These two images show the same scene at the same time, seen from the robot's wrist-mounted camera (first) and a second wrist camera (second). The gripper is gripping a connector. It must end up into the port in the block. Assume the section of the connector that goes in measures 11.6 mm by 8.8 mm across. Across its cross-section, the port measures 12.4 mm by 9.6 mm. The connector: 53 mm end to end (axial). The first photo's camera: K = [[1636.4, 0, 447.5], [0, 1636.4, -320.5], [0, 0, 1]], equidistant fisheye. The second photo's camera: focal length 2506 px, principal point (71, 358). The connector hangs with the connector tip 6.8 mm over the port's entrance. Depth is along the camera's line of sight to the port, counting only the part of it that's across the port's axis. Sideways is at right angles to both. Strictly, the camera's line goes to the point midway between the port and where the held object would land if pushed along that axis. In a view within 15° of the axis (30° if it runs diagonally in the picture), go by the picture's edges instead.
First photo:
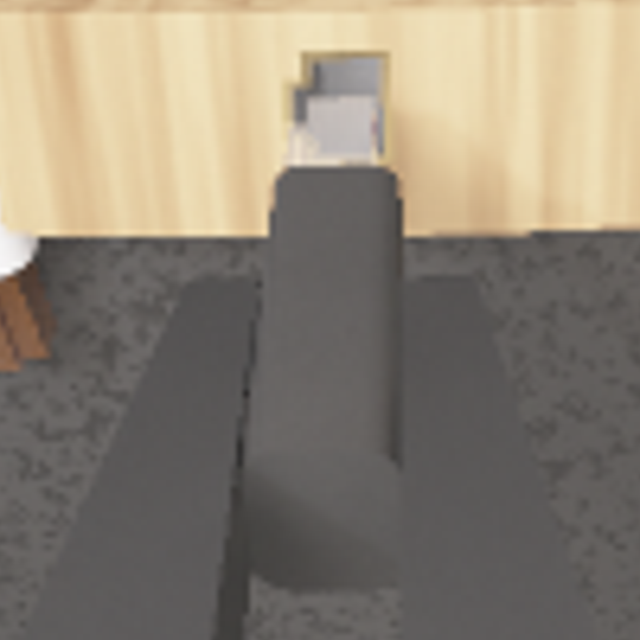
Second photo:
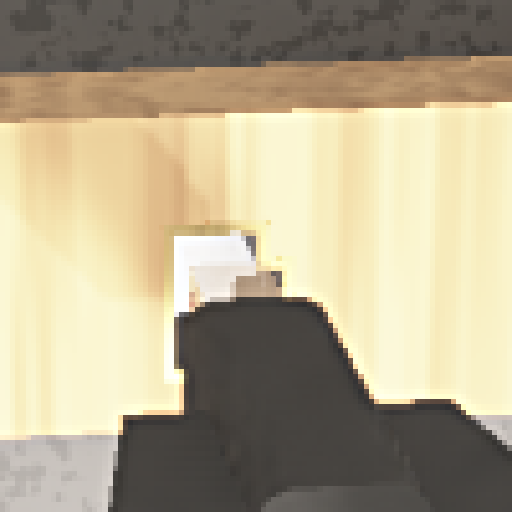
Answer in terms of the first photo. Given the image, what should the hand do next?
It's lined up and straight, so guide it straight in.
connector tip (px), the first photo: (345, 144)
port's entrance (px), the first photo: (347, 109)
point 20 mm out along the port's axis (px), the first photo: (340, 219)
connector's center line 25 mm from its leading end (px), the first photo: (336, 296)
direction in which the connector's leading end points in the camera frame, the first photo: [-0.02, -0.30, 0.96]
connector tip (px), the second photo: (227, 327)
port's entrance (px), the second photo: (216, 302)
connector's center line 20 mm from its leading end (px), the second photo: (264, 413)
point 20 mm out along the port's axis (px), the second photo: (250, 382)
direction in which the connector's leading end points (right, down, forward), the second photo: [-0.08, -0.34, 0.94]
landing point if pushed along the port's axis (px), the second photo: (216, 302)
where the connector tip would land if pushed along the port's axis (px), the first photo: (347, 109)
